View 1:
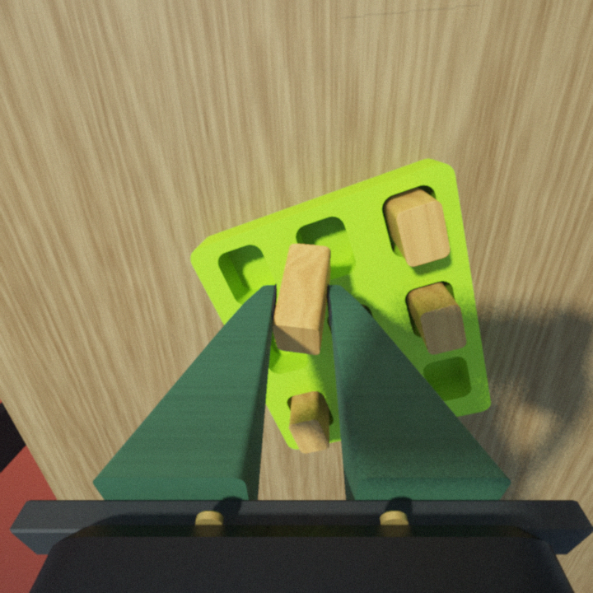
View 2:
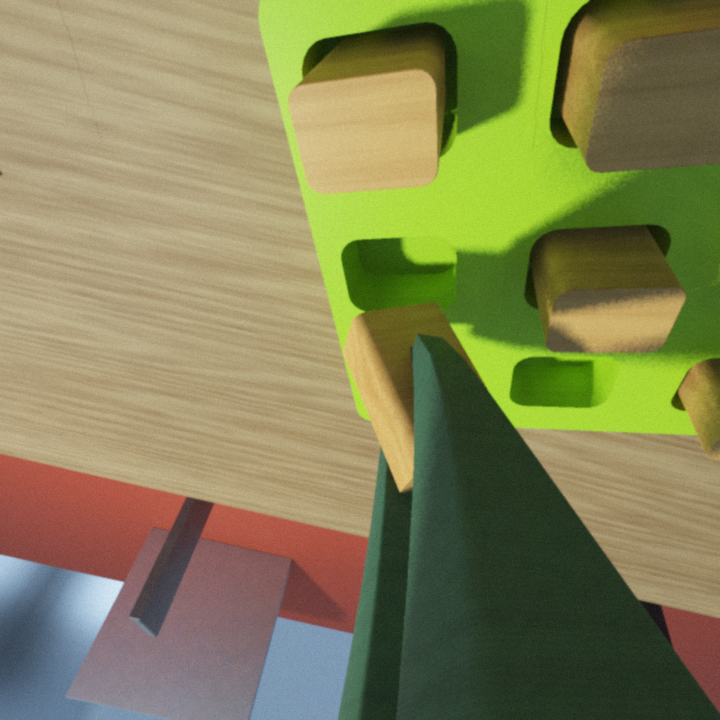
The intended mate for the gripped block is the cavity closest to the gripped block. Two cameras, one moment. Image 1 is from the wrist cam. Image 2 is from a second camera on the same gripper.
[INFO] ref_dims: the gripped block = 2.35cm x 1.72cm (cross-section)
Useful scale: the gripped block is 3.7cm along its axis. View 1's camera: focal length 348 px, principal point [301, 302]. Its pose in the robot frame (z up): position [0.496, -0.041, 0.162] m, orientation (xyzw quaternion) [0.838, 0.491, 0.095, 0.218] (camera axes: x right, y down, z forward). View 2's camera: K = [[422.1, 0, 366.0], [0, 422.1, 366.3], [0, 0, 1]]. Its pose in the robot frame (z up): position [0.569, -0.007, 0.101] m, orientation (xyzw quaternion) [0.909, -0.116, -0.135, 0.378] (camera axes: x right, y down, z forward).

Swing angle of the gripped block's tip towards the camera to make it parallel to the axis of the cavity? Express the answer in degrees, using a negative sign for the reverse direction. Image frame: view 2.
-11
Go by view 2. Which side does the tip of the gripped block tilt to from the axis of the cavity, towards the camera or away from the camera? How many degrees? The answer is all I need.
11 deg towards
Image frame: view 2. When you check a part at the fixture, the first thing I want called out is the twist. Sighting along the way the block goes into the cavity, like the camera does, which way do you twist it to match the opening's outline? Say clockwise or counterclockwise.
counterclockwise
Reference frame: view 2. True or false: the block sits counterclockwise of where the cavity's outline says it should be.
False.
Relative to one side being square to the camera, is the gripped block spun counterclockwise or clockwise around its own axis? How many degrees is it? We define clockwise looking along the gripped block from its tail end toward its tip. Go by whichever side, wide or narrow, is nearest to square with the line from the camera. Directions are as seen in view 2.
31 deg clockwise
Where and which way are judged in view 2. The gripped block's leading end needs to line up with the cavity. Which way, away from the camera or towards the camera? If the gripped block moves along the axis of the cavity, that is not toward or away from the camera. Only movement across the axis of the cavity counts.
towards
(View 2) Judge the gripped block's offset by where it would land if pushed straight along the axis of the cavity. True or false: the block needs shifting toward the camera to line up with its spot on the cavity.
True
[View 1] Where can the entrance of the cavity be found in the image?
[326, 250]
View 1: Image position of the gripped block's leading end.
[310, 262]
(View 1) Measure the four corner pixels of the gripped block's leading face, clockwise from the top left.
[288, 242], [331, 246], [330, 279], [293, 276]
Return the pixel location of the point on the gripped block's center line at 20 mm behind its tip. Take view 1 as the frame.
[303, 301]
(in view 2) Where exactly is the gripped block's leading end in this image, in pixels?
[390, 329]
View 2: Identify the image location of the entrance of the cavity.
[399, 277]
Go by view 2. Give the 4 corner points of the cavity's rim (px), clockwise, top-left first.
[336, 240], [456, 234], [455, 311], [352, 312]
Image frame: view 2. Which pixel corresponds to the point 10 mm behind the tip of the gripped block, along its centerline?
[405, 361]
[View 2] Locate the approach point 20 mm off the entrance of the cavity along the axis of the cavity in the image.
[389, 327]
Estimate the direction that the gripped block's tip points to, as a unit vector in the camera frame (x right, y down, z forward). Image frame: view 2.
[-0.35, -0.81, 0.47]
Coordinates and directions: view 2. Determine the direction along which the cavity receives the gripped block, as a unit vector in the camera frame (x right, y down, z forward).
[0.16, -0.72, 0.68]
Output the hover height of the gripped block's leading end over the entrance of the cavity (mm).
13.0
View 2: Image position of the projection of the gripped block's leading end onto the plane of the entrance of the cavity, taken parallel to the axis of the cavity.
[395, 298]
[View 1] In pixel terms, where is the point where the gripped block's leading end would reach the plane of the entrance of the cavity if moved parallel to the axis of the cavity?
[311, 252]
